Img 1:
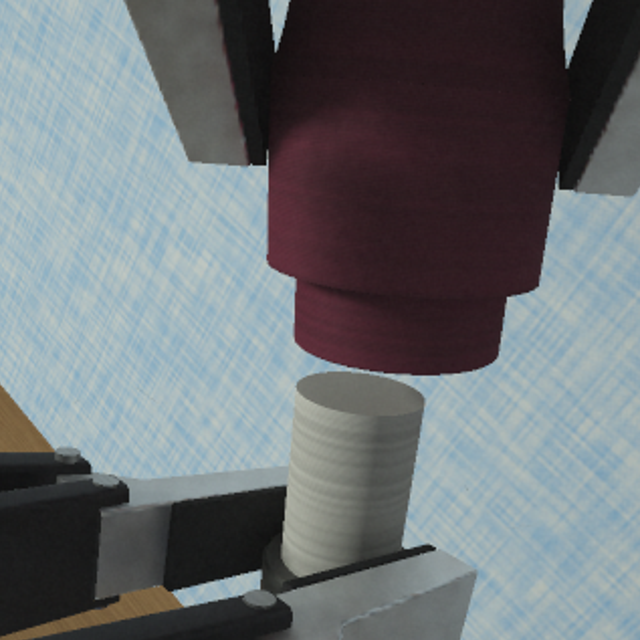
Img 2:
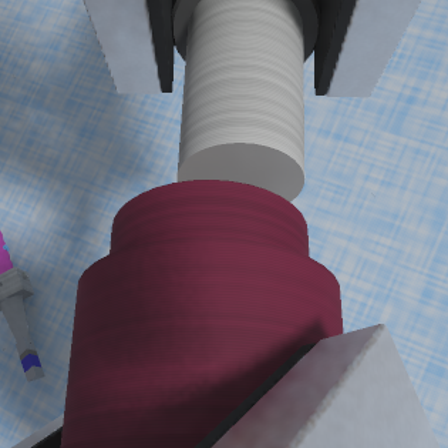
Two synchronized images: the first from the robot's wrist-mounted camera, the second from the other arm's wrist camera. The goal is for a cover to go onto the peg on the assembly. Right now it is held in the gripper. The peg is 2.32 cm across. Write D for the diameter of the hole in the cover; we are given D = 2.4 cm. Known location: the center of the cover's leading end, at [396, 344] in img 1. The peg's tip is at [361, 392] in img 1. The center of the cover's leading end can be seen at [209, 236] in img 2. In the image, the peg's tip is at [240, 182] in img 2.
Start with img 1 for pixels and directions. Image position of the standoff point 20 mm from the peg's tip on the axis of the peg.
[375, 279]

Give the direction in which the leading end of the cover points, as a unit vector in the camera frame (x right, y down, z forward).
[-0.08, 0.90, 0.43]

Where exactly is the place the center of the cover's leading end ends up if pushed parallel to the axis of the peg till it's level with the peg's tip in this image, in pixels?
[388, 400]

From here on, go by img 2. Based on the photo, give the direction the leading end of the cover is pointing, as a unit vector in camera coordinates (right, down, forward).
[0.01, -0.94, 0.35]

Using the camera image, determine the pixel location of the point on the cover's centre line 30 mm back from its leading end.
[207, 401]

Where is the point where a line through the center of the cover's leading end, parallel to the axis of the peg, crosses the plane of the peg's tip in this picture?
[212, 187]

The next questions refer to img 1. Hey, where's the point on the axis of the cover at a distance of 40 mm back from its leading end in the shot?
[419, 81]

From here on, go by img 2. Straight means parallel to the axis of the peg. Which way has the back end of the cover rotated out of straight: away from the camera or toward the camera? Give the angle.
Toward the camera, 2.2°

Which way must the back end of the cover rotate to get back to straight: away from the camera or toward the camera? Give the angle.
Away from the camera, 2.2°

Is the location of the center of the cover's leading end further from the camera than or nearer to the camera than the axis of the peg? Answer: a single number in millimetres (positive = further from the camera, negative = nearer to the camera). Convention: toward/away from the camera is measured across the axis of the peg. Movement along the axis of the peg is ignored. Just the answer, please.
1.8

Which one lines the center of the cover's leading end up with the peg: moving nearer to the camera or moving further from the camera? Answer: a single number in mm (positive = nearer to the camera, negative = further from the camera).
1.8
